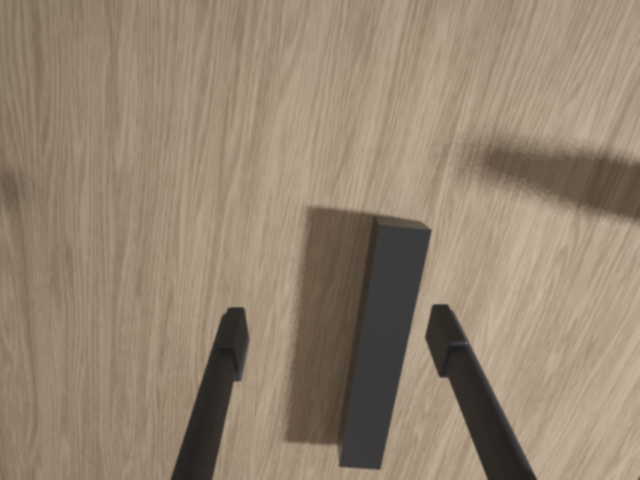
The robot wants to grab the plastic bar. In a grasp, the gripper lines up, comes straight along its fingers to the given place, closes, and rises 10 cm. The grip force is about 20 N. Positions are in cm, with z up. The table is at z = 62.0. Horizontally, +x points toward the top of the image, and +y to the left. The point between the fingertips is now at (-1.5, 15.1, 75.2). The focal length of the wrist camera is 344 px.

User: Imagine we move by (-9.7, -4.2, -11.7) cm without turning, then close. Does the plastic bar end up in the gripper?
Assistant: Yes

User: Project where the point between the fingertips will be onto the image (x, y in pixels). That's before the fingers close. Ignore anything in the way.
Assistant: (375, 351)

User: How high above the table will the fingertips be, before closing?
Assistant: 1.5 cm
